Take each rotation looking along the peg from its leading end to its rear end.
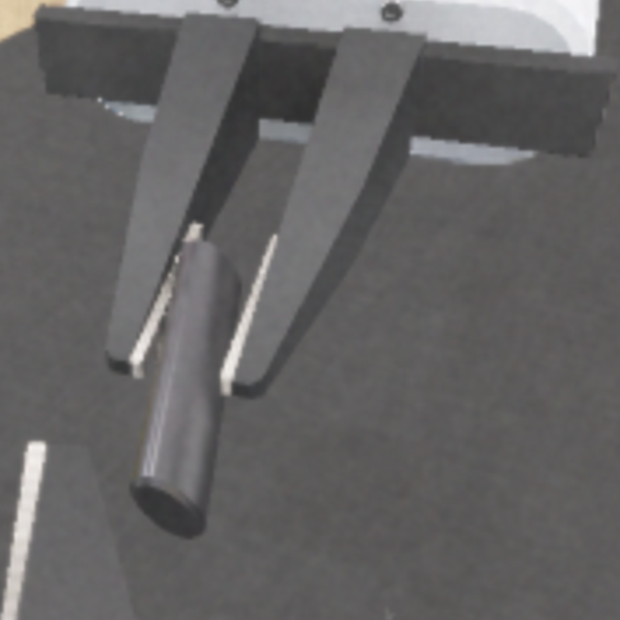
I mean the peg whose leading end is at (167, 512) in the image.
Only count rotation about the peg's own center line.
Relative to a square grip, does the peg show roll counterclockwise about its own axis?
yes

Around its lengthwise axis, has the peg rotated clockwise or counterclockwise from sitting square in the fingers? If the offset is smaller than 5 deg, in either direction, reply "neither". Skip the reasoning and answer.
counterclockwise
